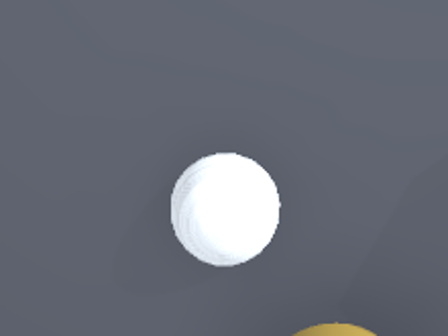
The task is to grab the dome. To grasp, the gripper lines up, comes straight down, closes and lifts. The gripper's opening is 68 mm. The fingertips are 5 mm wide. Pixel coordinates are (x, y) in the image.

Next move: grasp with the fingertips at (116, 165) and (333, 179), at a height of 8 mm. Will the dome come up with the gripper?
No
